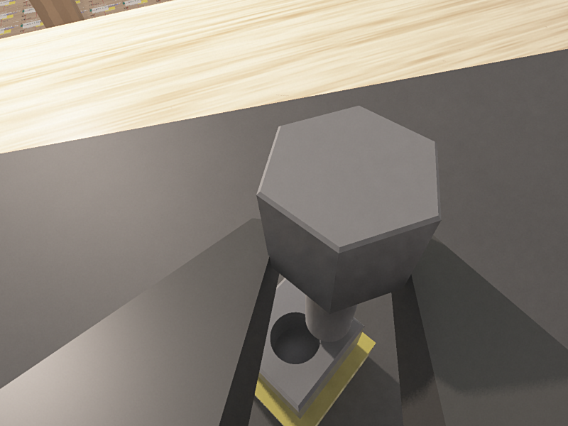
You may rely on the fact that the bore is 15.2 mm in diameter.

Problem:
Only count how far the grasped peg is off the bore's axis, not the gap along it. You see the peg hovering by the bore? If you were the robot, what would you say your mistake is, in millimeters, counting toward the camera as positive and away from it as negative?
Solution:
-5.1 mm
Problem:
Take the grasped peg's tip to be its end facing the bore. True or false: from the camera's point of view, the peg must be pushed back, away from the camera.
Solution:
False
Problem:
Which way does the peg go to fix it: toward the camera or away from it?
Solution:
Toward the camera, 5.1 mm.
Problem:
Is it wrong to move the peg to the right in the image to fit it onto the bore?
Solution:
Yes
